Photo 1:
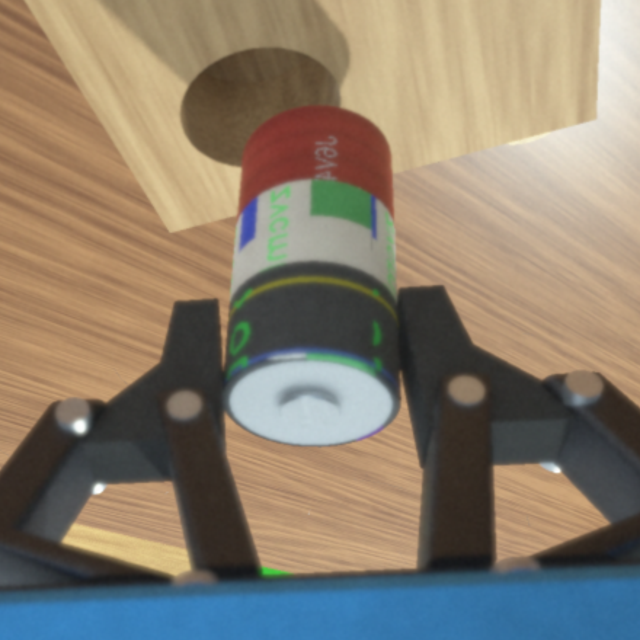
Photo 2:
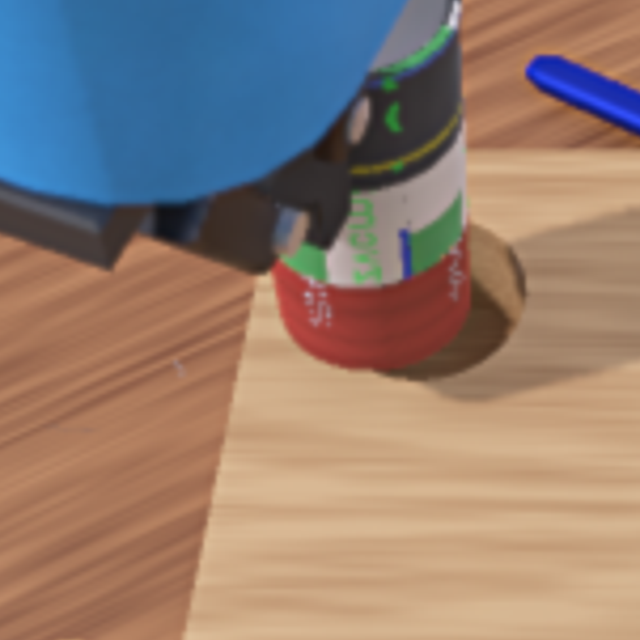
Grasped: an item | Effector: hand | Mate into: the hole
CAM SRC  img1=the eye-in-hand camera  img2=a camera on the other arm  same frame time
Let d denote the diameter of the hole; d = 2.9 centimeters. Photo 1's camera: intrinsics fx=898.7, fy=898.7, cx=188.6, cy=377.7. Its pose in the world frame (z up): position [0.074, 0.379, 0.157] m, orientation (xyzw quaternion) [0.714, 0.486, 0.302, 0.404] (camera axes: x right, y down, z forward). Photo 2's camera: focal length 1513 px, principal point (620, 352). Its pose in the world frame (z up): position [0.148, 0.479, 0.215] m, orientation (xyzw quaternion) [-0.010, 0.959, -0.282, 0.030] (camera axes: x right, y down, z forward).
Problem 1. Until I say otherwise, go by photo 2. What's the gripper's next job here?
Tilt the item's rear end 7° to the left and 4° toward the viewer, pivoting on its leading end. Shift the item 7 mm to the right and 6 mm away from the viewer. Then push it straight in.
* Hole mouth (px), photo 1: (260, 112)
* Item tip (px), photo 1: (316, 162)
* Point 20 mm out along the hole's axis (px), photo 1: (269, 198)
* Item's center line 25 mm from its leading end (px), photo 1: (313, 272)
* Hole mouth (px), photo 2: (427, 296)
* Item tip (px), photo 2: (375, 298)
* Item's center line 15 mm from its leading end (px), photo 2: (366, 222)
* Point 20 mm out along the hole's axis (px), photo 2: (403, 210)
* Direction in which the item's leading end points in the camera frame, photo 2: [-0.05, 0.62, 0.78]
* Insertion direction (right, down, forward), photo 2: [0.05, 0.54, 0.84]
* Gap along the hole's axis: 11 mm
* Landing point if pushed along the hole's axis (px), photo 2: (390, 342)
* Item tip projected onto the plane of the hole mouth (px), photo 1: (309, 116)
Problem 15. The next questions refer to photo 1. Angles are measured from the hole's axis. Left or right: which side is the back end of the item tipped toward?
Left
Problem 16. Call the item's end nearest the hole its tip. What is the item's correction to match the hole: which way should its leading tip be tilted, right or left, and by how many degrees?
Left, 7 degrees
